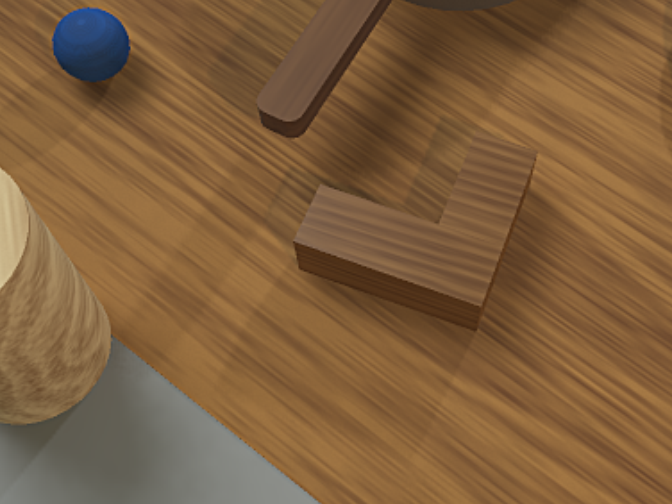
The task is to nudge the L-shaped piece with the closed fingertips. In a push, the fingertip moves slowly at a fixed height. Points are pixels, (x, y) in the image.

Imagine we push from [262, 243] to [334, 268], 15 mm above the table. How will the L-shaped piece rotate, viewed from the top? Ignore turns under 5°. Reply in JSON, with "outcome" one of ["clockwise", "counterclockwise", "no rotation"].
{"outcome": "counterclockwise"}

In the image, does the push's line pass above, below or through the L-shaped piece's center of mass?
Below it

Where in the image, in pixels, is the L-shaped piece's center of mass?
[432, 237]
